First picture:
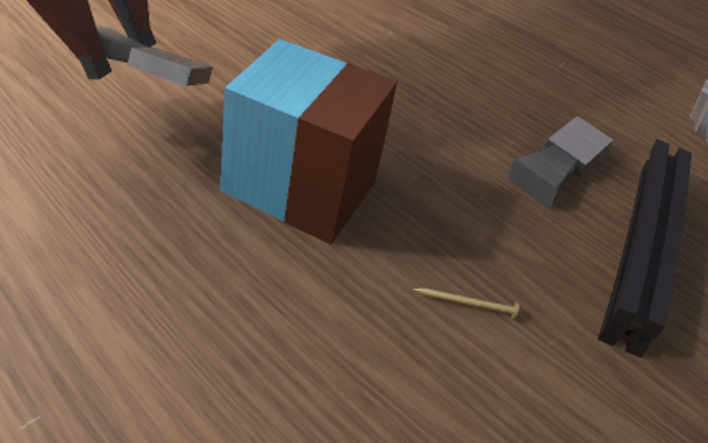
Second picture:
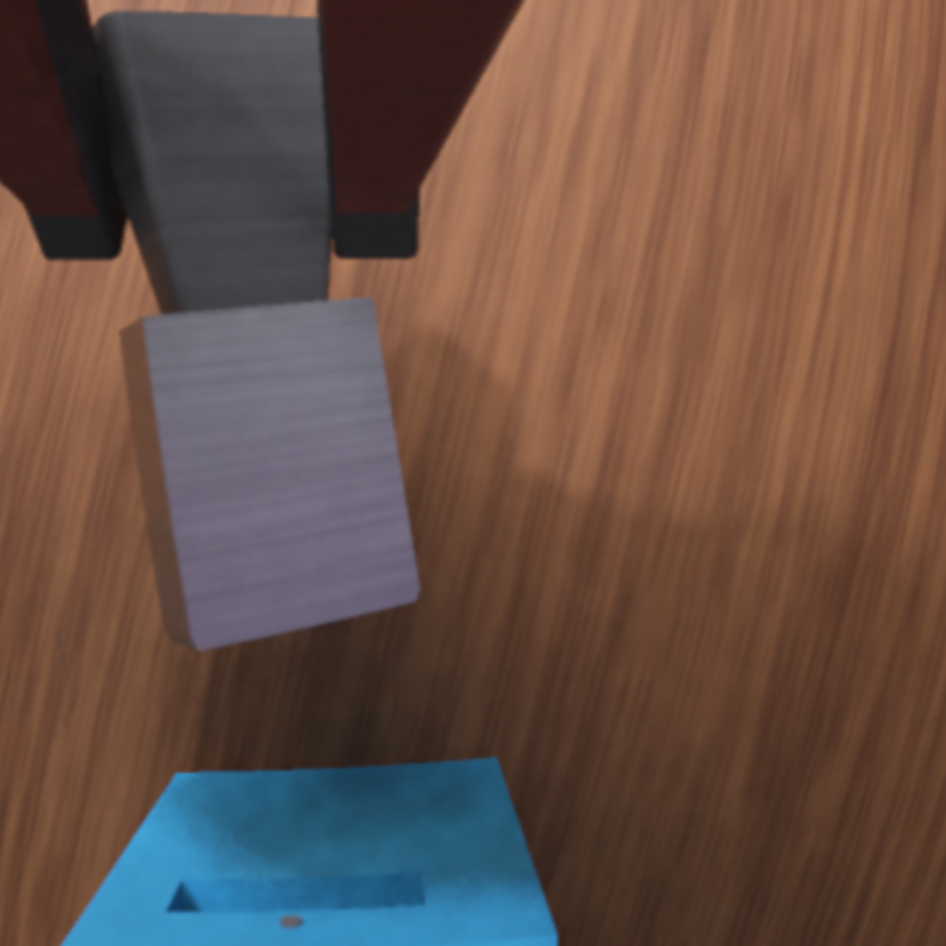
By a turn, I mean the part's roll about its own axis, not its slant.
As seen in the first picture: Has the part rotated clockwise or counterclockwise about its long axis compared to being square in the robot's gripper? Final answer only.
Clockwise

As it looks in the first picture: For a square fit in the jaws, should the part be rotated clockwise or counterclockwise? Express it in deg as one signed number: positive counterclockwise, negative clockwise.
+30
